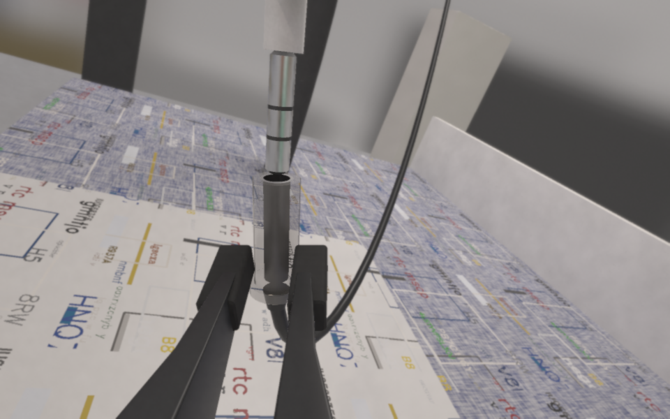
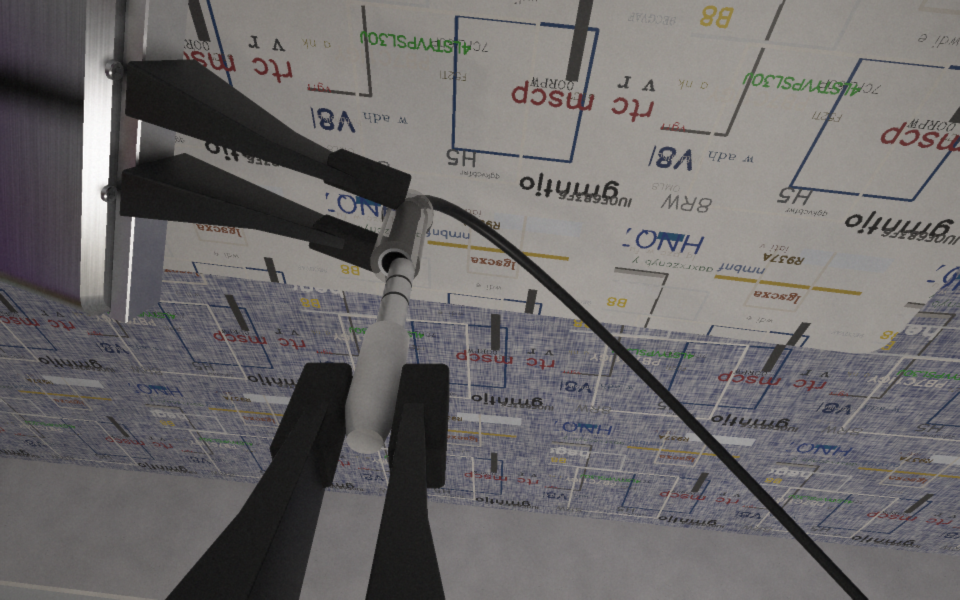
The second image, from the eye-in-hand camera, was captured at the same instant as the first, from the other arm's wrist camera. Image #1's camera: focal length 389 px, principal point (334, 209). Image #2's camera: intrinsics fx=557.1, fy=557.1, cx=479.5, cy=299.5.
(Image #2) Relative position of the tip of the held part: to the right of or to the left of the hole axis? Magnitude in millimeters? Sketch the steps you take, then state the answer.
Tip at (402, 266), hole at (395, 263)
Gap along the axis ≈ 1.0 mm
Pushed straight in, it lands at (403, 265)
Its miss has a component of 7.9 px to the right
Scale that way ≈ 3.95 px/mm
Offset = 7.9 / 3.95 = 2.0 mm
Answer: right, 2.0 mm
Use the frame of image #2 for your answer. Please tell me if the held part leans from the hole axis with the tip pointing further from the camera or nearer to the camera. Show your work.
If it were straight, the held part would be seen about 28° from end-on
It's seen about 31° from end-on
Its back end leans 31 - 28 = 3° further from the camera, so its tip points nearer to the camera
Answer: nearer
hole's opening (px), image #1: (276, 178)
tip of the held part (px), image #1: (276, 172)
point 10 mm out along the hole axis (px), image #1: (276, 140)
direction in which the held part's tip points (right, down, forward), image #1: [-0.11, 0.93, 0.36]
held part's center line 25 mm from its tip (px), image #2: (390, 324)
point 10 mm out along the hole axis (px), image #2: (390, 282)
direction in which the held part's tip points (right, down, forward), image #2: [-0.01, -0.55, 0.83]
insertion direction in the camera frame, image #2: [-0.01, -0.51, 0.86]
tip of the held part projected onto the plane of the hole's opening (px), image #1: (276, 175)
